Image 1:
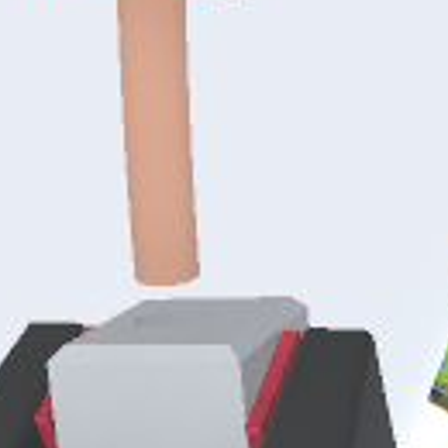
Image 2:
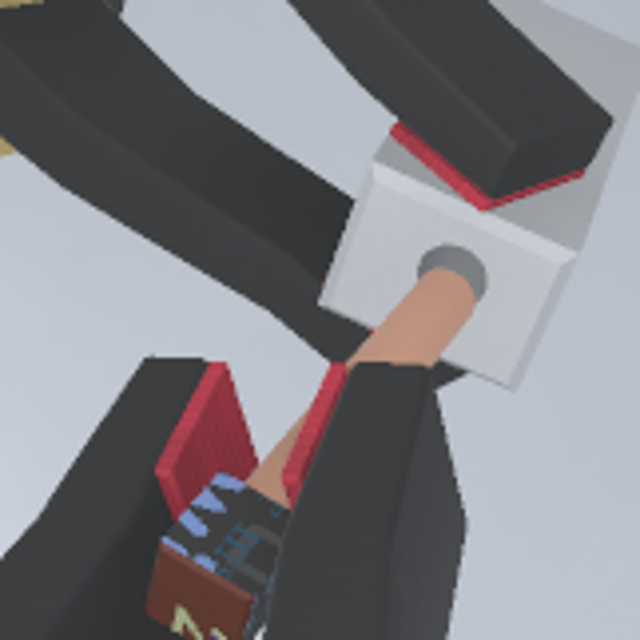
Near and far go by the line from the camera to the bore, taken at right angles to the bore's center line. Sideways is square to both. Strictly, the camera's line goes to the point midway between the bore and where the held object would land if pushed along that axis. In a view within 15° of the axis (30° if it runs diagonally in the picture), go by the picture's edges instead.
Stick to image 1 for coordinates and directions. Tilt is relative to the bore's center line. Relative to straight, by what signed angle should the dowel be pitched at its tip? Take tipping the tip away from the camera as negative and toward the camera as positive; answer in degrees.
+9.4°

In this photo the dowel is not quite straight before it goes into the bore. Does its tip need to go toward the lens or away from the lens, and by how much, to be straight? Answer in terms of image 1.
Toward the lens, 9.4°

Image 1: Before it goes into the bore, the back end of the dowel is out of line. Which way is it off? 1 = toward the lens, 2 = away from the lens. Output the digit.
1
